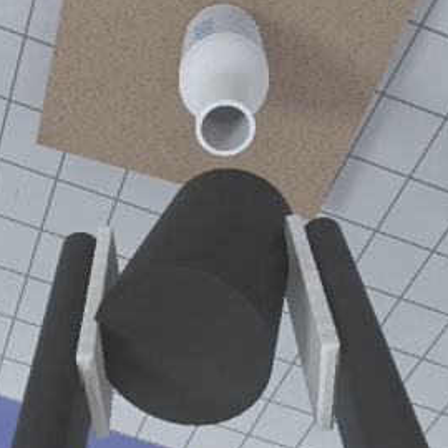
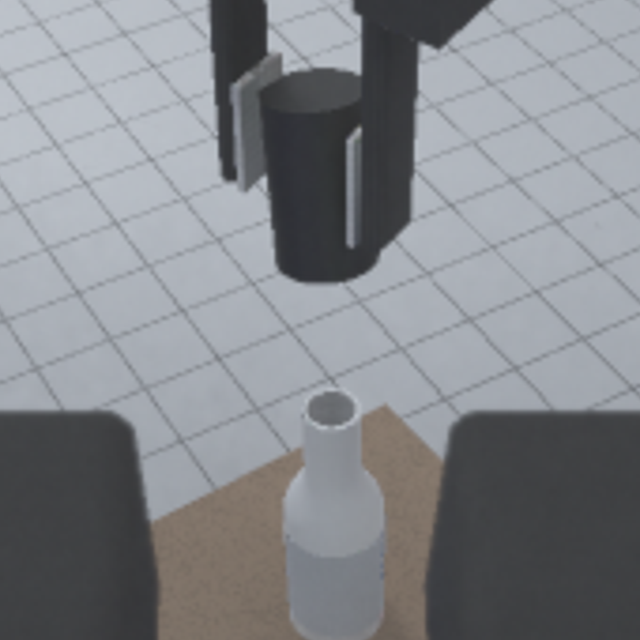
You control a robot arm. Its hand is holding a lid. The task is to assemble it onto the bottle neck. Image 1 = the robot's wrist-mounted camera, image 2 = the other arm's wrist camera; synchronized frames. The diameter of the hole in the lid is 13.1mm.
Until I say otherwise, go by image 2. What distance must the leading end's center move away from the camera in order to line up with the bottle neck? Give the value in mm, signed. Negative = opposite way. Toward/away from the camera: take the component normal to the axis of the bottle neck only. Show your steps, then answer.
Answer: Image 2: leading end at [327, 259], bottle neck at [331, 408]
Image 1: leading end at [229, 229], bottle neck at [225, 128]
Let g be the gap along the axis, d the offset away from image 2's camera, and s the offset to the right in image 2
s ≈ 0.0 mm
In image 2 it looks 25.5 mm out along the axis: 0.69 g + 0.72 d = 25.5
In image 1 it looks 13.8 mm out along the axis: 0.37 g - 0.75 d - 0.56 s = 13.8
Solving: g = 37.1 mm, d = -0.1 mm
Answer: 0.1

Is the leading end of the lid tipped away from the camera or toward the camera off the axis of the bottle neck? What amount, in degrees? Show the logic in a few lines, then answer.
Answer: If it were straight, the lid would be seen about 49° from end-on
It's seen about 61° from end-on
Its tail end leans 61 - 49 = 12° away from the camera, so its leading end points toward the camera
Answer: 12° toward

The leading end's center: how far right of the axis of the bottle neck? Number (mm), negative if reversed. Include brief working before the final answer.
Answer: Leading end at [327, 259], bottle neck at [331, 408]
Gap along the axis ≈ 37.1 mm
Pushed straight on, it lands at [331, 409]
Its miss has a component of 0.2 px left
Scale that way ≈ 5.35 px/mm
Offset = 0.2 / 5.35 = 0.0 mm
Answer: 0.0

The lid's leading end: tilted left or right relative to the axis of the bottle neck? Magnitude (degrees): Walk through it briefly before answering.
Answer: Leading end at [327, 259]
30 mm back along its center line: [314, 96]
If it were straight, that would be at [323, 116]
The difference has a component of 9.3 px left
At about 6.27 px/mm, that's 9.3 / 6.27 = 1.5 mm
Its tail end leans asin(1.5 / 30) = 3° that way, so its leading end points right
Answer: 3° right

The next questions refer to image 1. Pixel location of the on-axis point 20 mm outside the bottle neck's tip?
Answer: [227, 174]

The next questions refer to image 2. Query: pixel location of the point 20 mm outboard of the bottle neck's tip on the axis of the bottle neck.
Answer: [329, 331]

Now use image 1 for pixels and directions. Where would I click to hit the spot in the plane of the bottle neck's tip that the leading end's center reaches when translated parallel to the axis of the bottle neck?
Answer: [225, 129]
